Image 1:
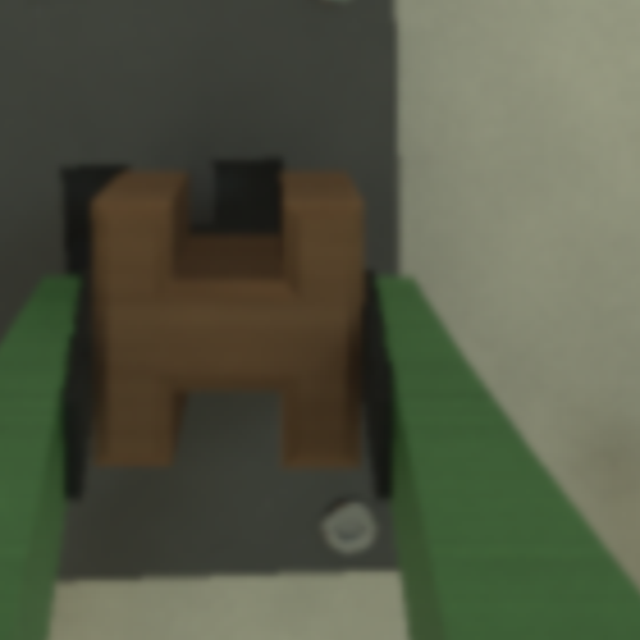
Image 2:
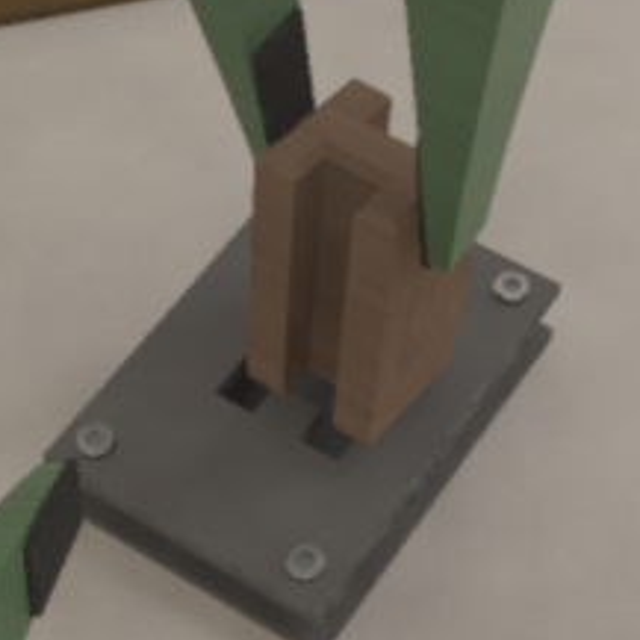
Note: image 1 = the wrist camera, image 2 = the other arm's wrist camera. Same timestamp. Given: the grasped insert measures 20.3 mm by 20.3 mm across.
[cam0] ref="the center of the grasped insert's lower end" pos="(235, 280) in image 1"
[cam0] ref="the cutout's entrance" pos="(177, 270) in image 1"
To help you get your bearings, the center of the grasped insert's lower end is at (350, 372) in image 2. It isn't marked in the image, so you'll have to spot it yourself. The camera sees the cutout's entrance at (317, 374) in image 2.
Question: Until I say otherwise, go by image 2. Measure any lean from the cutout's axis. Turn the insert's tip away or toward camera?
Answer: away
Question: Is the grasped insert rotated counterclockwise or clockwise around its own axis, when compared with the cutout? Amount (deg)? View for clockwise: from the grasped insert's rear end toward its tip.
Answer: 2° clockwise
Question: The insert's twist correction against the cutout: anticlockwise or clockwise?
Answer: The twist correction is anticlockwise.
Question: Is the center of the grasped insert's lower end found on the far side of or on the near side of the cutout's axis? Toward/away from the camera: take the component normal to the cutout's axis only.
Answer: near side
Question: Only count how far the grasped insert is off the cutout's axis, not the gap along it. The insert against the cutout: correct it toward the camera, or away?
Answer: away
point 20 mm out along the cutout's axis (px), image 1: (170, 332)
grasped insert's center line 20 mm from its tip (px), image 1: (231, 306)
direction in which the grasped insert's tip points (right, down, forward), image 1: [0.02, -0.15, 0.99]
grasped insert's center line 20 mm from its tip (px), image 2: (361, 267)
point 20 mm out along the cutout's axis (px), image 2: (312, 288)
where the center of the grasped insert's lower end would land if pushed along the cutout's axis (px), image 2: (350, 391)
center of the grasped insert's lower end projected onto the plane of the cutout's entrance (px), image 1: (235, 266)
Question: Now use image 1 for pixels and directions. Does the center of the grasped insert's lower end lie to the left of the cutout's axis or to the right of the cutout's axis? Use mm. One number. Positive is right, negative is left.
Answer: 5
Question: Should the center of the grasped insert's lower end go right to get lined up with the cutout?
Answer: no
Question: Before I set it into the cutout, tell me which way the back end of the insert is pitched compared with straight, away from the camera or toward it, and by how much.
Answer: Toward the camera by 9°
